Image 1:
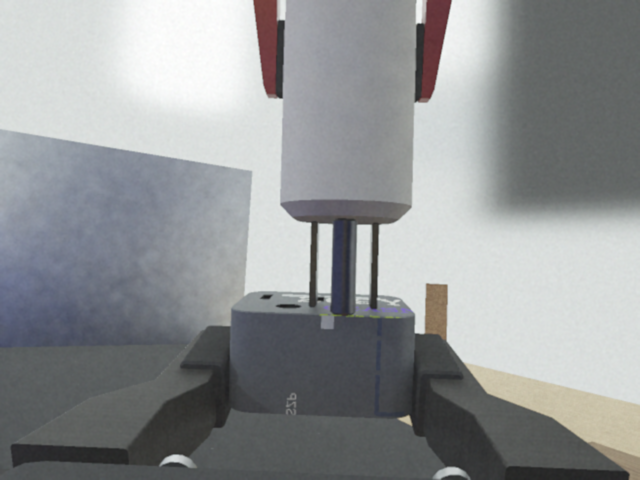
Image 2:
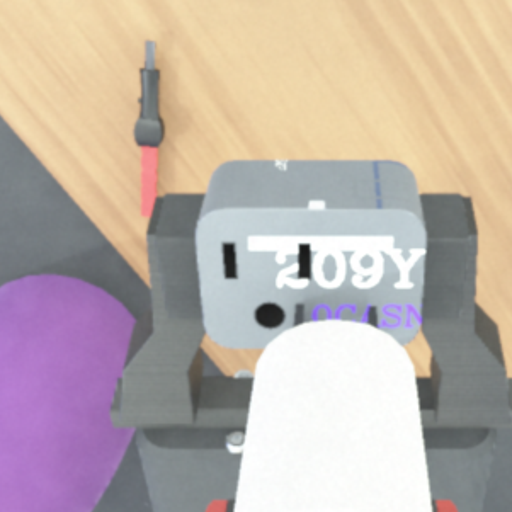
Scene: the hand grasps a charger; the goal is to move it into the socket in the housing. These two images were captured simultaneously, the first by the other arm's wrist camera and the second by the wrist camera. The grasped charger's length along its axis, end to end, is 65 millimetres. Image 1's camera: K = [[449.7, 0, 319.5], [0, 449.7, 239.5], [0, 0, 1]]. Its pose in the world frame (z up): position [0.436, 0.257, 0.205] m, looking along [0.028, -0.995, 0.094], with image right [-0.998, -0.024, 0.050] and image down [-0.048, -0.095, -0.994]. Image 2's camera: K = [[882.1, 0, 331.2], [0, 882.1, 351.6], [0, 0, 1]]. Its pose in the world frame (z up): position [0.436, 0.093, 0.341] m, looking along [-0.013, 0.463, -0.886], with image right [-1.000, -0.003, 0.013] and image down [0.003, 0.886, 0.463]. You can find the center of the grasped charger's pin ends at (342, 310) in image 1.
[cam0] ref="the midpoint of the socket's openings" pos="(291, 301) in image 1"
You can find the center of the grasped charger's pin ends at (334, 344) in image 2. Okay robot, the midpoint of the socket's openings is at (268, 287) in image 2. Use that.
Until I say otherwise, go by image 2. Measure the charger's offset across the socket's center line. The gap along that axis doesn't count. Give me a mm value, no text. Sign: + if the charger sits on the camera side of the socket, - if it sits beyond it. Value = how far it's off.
-10.8

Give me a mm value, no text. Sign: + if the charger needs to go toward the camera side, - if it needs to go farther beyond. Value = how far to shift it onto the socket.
10.8

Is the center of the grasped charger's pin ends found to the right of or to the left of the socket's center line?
Right

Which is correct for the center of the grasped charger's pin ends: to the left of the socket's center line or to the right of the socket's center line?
Right

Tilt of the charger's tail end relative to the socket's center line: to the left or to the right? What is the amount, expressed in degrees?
1° left

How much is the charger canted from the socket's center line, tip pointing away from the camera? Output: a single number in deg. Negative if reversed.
3

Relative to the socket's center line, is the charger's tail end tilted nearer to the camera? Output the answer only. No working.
Yes
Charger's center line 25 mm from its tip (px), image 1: (345, 186)
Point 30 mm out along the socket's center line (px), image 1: (295, 169)
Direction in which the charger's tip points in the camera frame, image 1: [-0.03, 1.00, -0.02]
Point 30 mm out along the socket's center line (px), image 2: (255, 393)
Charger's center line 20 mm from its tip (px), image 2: (333, 408)
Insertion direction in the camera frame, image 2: [0.00, -0.57, 0.82]
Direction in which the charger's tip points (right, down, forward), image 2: [0.01, -0.53, 0.85]
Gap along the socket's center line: 0.6 mm
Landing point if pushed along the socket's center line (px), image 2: (334, 342)
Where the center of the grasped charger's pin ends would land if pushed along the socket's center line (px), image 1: (342, 313)

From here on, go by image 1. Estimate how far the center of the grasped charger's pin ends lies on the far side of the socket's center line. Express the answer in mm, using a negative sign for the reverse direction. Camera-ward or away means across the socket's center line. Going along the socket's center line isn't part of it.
-11.9
